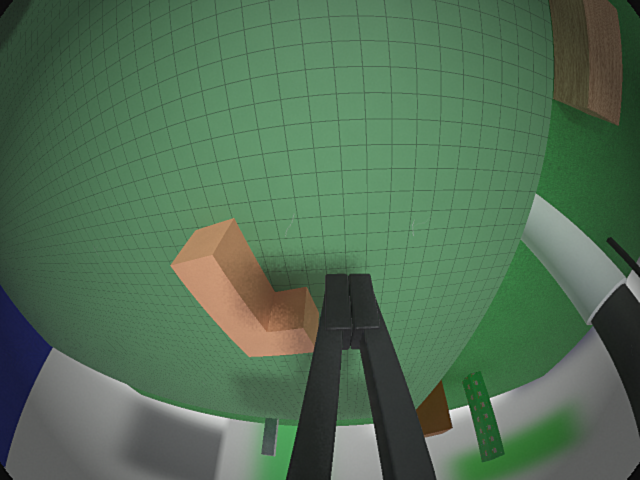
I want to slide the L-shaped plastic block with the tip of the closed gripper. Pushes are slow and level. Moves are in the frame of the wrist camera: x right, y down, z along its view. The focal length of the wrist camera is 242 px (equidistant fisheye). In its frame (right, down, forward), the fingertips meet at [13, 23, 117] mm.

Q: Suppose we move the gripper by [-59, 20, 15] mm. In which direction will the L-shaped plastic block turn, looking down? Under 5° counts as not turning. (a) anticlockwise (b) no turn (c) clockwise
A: c

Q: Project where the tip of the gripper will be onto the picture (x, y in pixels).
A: [241, 312]

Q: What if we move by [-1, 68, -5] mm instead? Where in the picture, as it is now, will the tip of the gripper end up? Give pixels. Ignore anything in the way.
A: [341, 404]
